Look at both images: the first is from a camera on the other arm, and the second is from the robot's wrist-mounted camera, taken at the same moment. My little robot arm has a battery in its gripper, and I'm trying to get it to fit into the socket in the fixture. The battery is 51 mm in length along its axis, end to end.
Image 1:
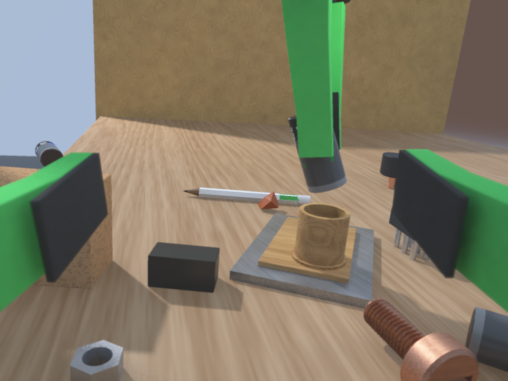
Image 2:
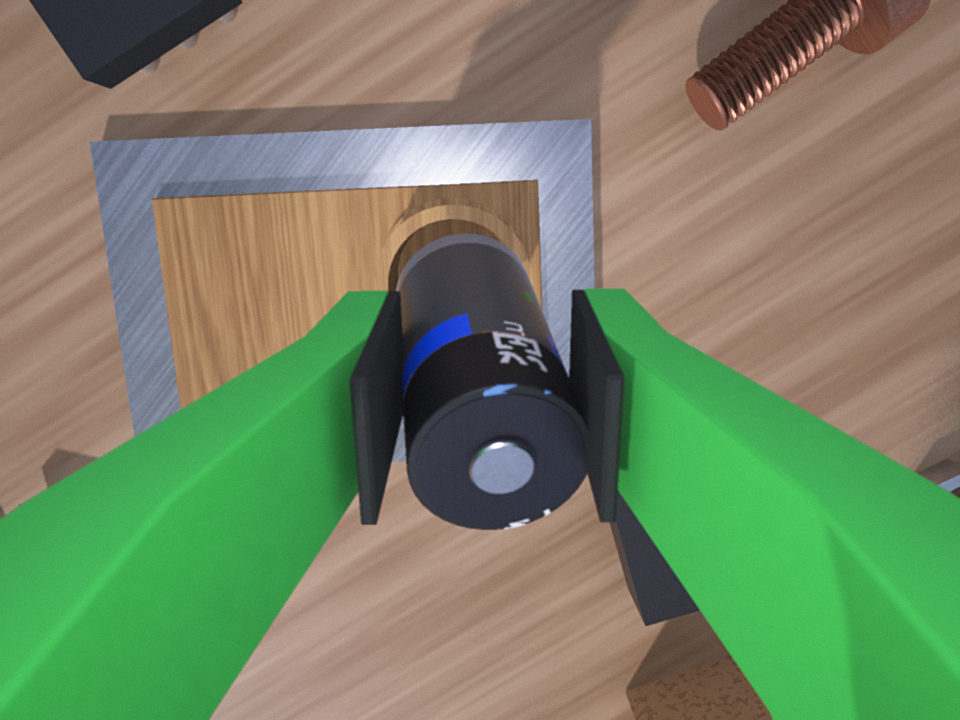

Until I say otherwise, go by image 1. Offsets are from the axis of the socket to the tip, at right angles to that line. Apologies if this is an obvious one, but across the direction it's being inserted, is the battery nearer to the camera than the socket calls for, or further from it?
nearer
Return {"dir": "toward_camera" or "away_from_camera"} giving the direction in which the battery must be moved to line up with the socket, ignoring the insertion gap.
{"dir": "away_from_camera"}
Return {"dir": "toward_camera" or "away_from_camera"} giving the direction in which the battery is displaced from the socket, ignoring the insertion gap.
{"dir": "toward_camera"}
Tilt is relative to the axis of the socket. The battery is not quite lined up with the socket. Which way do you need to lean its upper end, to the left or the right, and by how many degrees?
To the right, 22°
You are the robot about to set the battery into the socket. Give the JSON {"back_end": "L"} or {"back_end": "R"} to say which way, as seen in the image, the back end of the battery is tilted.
{"back_end": "L"}
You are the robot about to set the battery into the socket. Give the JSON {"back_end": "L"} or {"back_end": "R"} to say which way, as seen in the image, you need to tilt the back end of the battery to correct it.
{"back_end": "R"}
